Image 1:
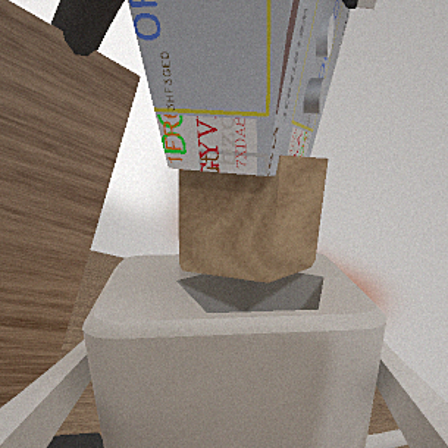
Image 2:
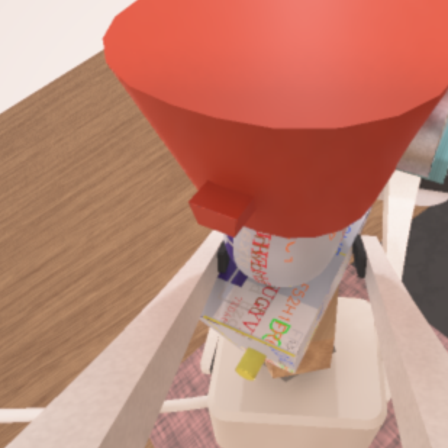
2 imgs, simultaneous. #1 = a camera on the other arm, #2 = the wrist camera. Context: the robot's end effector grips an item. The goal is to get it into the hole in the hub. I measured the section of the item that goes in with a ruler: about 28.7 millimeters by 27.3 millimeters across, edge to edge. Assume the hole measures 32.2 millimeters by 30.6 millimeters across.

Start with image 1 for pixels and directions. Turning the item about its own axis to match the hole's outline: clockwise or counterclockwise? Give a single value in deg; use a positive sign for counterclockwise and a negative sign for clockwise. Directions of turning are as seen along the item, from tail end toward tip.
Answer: 22.9
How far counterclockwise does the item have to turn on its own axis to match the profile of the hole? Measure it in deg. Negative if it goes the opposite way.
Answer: 22.9
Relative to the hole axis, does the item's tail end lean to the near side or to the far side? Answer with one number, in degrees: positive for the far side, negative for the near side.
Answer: 2.6
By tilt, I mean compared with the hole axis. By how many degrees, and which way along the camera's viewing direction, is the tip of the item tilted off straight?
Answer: 2.6° toward the camera
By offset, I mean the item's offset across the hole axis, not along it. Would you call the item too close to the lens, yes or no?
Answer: No
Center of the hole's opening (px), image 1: (254, 286)
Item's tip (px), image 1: (242, 263)
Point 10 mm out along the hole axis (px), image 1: (255, 237)
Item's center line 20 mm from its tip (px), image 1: (248, 159)
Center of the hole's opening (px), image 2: (288, 334)
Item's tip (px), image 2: (294, 339)
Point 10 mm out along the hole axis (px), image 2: (290, 318)
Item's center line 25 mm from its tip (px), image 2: (294, 297)
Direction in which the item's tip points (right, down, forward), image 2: [-0.01, 0.64, 0.77]
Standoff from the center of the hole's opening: 4 mm
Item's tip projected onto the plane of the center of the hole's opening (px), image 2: (293, 345)
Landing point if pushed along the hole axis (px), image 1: (242, 280)
